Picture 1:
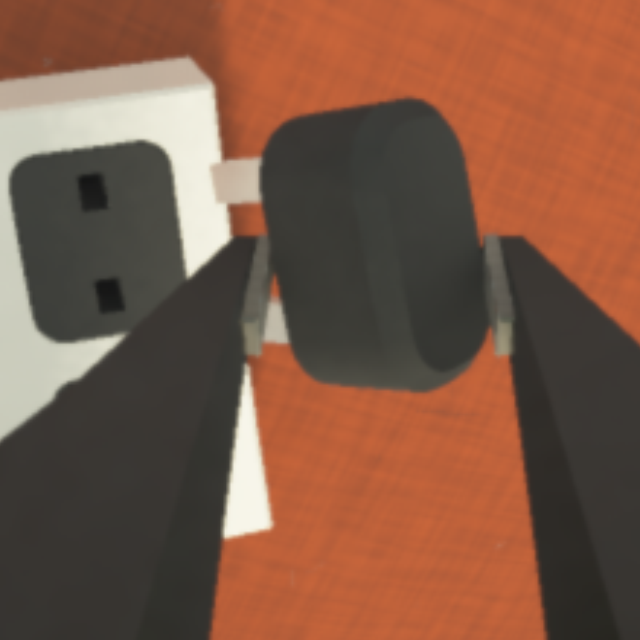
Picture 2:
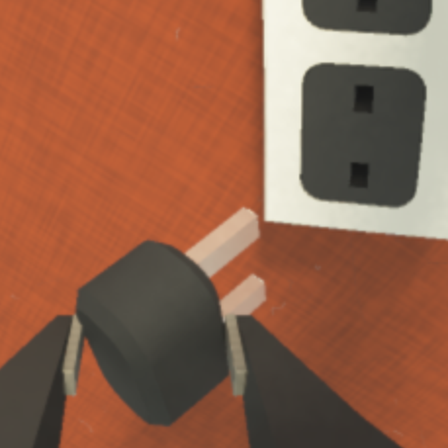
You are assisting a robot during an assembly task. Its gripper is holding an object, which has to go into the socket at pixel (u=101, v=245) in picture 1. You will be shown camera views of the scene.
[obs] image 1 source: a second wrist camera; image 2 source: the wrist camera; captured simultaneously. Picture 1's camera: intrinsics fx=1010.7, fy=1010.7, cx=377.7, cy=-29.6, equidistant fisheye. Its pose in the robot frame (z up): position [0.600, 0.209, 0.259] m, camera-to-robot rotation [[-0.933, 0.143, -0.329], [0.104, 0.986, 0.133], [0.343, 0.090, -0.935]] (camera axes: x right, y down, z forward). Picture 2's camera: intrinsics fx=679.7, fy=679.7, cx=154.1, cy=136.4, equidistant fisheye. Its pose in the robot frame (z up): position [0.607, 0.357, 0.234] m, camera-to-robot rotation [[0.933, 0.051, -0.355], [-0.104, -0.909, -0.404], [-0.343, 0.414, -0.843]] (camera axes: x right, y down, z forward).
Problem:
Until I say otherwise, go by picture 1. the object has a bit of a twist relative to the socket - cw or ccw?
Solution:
cw
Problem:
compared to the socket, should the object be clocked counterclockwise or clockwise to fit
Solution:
counterclockwise
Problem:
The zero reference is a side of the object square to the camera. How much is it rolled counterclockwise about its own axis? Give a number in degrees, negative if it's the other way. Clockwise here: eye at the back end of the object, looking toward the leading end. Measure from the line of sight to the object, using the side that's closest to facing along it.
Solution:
12.4
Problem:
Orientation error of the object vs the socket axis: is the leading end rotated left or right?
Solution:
Left
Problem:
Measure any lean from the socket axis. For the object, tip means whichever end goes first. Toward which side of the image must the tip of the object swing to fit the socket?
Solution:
Right
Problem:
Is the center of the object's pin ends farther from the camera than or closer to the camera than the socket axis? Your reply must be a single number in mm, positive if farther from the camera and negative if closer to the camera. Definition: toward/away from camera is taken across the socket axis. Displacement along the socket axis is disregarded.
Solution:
-6.7
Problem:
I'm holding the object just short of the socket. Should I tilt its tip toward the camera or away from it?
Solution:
Toward the camera.
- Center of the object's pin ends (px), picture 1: (233, 250)
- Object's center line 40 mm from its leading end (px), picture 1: (434, 244)
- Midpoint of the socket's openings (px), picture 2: (361, 138)
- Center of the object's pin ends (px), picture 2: (256, 255)
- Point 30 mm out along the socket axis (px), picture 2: (350, 194)
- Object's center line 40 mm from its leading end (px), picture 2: (117, 367)
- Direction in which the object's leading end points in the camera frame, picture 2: [0.75, -0.50, 0.42]
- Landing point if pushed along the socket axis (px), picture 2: (289, 170)
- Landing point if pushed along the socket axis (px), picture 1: (188, 176)
